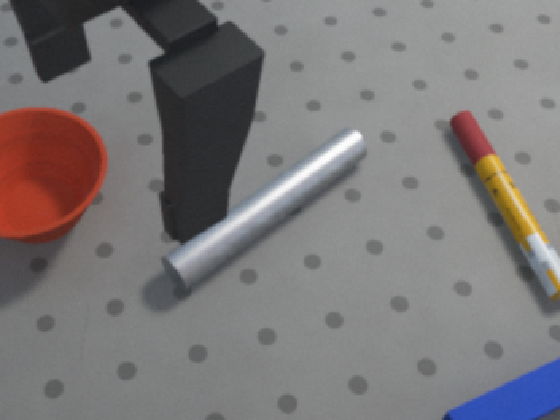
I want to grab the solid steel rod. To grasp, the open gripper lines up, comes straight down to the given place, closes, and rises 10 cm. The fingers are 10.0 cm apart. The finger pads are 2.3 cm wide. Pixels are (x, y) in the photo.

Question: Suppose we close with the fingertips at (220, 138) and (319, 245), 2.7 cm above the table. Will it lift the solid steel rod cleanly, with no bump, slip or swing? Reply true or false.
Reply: false
